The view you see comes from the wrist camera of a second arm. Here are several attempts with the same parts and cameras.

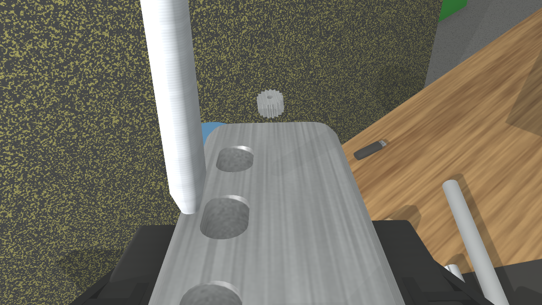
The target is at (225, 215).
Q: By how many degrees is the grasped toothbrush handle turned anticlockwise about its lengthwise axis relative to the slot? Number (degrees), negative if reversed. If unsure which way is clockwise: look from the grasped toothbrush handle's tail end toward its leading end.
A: +1
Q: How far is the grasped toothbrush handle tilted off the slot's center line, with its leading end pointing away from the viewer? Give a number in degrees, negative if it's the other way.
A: +1

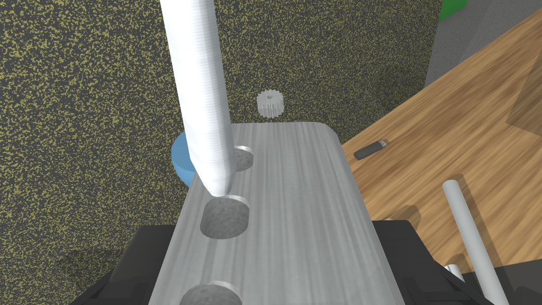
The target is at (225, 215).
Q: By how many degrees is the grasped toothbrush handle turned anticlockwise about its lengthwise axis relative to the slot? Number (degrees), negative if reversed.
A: +27

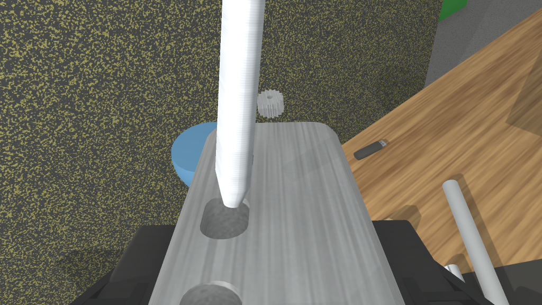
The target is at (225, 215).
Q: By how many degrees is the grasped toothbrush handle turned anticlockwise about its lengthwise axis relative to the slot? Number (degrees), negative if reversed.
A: +14
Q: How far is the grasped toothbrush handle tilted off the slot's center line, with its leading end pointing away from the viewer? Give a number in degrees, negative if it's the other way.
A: 0

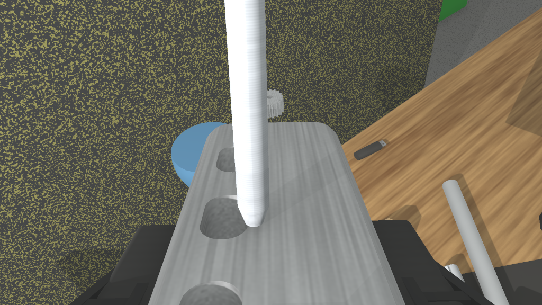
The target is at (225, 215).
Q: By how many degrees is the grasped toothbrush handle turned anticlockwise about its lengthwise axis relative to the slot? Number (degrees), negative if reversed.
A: +3
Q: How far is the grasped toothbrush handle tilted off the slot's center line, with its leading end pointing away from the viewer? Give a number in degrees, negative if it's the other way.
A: +2

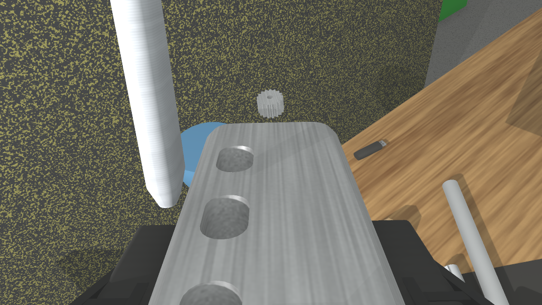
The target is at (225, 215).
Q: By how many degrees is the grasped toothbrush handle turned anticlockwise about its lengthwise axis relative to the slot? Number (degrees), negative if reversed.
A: -1

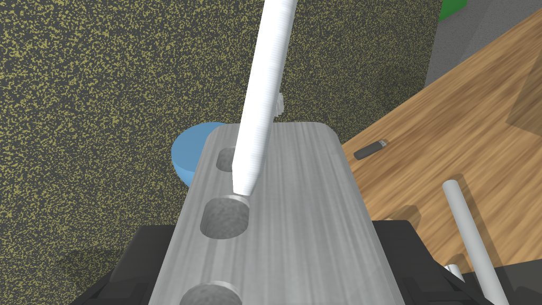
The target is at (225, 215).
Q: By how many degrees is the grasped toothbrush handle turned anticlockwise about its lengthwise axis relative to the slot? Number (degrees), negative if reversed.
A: 0
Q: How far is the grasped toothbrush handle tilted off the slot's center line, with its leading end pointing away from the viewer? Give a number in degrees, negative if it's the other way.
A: -22

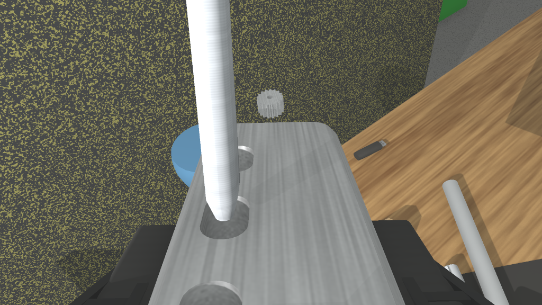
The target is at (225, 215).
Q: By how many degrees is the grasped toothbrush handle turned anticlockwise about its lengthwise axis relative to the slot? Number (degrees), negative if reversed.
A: 0
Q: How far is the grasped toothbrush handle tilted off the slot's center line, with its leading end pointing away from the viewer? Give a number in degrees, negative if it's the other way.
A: 0
